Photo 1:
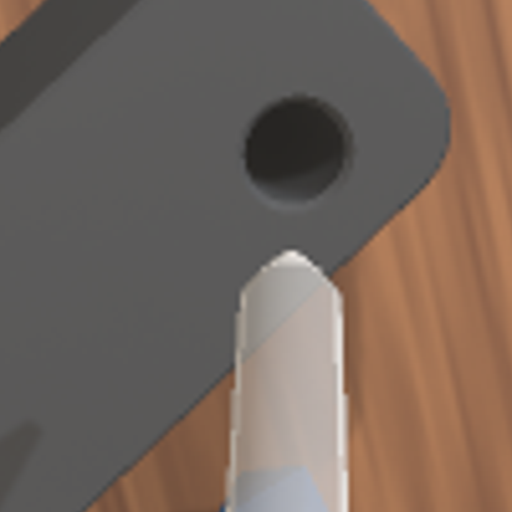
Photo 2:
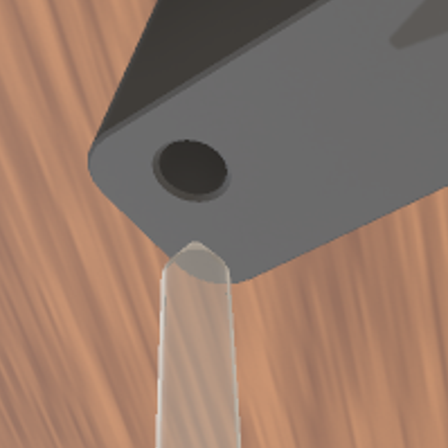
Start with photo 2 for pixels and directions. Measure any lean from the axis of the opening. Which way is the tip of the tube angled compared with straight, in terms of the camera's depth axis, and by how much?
Away from the camera, 17°

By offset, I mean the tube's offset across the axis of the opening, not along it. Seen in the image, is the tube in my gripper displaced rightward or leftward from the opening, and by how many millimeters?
Rightward, 4 mm

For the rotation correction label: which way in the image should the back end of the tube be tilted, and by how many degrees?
Left, 9°

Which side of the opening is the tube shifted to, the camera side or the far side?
The camera side, 6 mm.

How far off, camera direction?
6 mm too close to the camera.
